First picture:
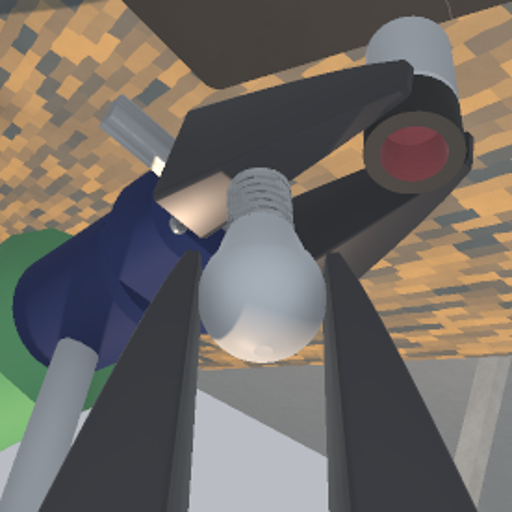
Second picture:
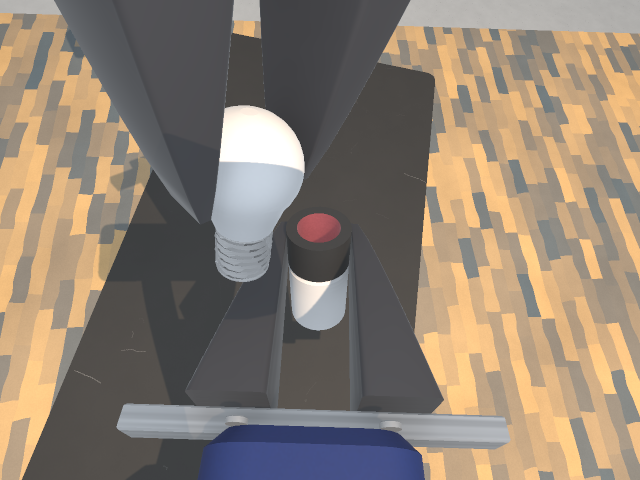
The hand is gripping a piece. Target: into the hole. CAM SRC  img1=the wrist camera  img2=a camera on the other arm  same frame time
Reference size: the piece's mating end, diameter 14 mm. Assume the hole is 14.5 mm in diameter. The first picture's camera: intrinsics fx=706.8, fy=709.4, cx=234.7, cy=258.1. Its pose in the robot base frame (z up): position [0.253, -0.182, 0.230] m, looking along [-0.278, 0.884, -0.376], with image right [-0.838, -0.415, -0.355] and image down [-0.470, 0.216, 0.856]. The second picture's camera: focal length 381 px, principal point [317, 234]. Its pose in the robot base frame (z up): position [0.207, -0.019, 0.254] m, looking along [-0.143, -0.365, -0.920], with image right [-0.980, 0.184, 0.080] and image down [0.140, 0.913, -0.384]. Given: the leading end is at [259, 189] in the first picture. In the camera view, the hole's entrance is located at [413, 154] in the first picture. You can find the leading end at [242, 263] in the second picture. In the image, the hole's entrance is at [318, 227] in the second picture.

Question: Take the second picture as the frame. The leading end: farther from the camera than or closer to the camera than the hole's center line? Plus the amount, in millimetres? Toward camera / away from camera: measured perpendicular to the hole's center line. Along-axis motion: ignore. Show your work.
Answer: The second picture: leading end at [242, 263], hole at [318, 227]
The first picture: leading end at [259, 189], hole at [413, 154]
Let g be the gap along the axis, d the offset away from the second picture's camera, and s the offset to the right in the second picture
s ≈ -22.8 mm
In the second picture it looks -9.4 mm out along the axis: 0.74 g + 0.66 d + 0.08 s = -9.4
In the first picture it looks 4.5 mm out along the axis: 0.58 g - 0.53 d + 0.62 s = 4.5
Solving: g = 10.7 mm, d = -23.5 mm
Final answer: 23.5 mm closer
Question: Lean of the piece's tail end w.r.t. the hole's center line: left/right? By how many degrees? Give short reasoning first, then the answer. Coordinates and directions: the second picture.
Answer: Leading end at [242, 263]
30 mm back along its center line: [247, 163]
If it were straight, that would be at [223, 164]
The difference has a component of 23.3 px right
At about 4.88 px/mm, that's 23.3 / 4.88 = 4.8 mm
Its tail end leans asin(4.8 / 30) = 9° that way, so its leading end points left
Final answer: 9° right
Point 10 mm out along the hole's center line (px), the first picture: [415, 183]
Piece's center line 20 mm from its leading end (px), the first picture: [261, 260]
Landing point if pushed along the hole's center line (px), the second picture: [247, 289]
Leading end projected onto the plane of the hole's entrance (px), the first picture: [265, 160]
